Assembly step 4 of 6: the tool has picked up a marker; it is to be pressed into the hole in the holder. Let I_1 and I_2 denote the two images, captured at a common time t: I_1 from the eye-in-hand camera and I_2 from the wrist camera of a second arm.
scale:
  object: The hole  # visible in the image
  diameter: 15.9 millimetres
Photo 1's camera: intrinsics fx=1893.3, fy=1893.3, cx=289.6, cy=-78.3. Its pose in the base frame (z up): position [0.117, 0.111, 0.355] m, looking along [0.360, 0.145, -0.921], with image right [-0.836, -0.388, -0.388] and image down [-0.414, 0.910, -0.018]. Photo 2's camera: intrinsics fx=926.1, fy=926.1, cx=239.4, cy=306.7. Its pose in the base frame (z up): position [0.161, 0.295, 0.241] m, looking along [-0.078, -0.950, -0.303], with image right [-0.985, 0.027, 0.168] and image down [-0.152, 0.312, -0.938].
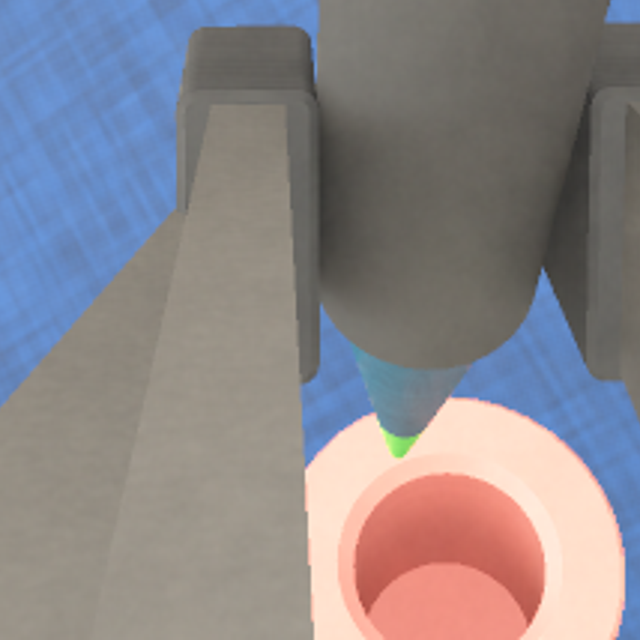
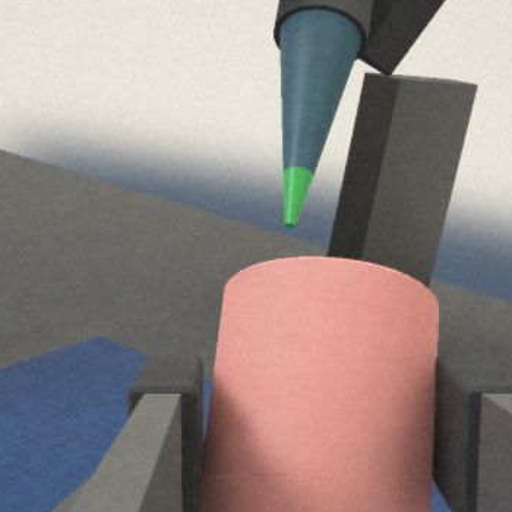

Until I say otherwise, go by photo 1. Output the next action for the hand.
Tilt the marker's tail end 4 degrees left, pivoting on its leading end. Shift the marker 0.41 cm right and 0.52 cm towards the camera. Then push it straight in.
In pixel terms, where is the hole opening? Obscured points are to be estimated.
[449, 562]
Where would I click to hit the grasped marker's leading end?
[398, 449]
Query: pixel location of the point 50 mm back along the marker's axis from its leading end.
[442, 135]
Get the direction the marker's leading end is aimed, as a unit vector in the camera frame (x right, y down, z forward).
[0.00, 0.59, 0.81]
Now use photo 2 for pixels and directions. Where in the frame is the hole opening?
[330, 300]
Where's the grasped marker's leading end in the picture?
[290, 225]
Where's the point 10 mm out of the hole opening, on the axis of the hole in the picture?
[335, 234]
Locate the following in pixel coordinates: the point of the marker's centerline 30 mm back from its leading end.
[317, 56]
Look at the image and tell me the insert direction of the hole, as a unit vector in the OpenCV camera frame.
[-0.11, 0.93, -0.36]
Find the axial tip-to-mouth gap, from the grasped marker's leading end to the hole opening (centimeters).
1.14 cm
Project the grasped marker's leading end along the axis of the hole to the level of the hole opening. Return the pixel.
[282, 300]
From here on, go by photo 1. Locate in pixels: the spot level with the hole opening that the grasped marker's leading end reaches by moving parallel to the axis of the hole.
[399, 498]
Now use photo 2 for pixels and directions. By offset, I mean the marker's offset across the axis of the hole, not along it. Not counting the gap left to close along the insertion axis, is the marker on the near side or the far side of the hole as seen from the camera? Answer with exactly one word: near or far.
far
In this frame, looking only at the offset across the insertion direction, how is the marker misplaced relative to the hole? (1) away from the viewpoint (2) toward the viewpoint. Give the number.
1
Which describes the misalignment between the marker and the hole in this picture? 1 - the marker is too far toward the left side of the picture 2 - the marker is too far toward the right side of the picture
1
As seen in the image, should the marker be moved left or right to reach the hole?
Right
